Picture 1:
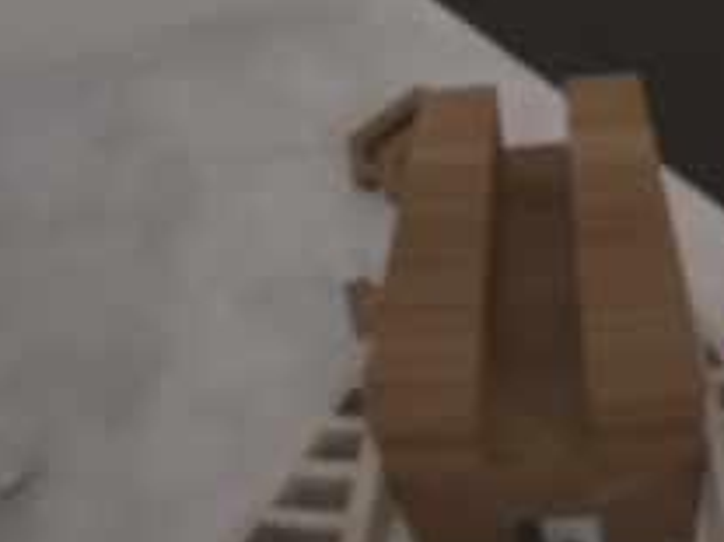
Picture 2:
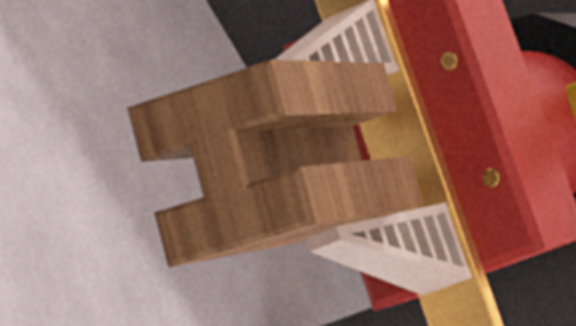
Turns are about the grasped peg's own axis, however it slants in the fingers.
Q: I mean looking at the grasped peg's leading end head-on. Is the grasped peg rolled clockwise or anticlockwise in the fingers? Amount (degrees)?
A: clockwise, 4.0 degrees
